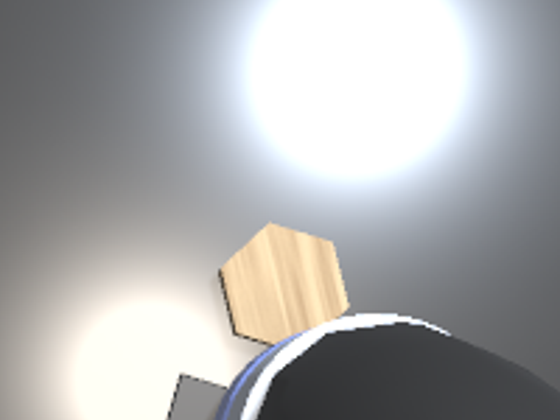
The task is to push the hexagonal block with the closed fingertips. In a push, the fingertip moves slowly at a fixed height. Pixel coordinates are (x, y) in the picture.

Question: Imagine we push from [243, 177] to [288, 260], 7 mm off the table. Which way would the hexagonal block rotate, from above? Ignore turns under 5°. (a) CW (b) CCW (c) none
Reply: a

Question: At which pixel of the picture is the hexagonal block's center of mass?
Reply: [282, 288]

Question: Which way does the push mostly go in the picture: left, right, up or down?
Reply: down
